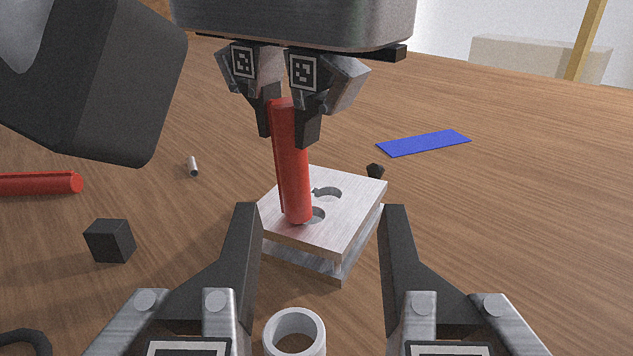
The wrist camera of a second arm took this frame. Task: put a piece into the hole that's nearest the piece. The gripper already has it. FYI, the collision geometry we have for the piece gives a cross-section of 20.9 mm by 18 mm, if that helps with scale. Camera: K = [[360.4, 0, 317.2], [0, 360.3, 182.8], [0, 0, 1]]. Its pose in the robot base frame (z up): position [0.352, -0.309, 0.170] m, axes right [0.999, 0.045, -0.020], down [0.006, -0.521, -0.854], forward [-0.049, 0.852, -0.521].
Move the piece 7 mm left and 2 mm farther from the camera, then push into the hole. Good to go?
No. That move goes the wrong way. Swing the piece's top 2 degrees right, pivoting on its lower end. Move the piece 7 mm right and 2 mm farther from the camera. Then push it straight in.

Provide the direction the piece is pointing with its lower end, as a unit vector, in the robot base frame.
[0.04, 0.02, -1.00]

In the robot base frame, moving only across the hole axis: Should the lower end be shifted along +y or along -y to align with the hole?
+y

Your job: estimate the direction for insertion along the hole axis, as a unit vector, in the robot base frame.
[0.00, 0.00, -1.00]
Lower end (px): (298, 216)
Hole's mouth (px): (309, 214)

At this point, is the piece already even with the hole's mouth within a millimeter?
Yes
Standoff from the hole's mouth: 1 mm
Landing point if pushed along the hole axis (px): (298, 217)
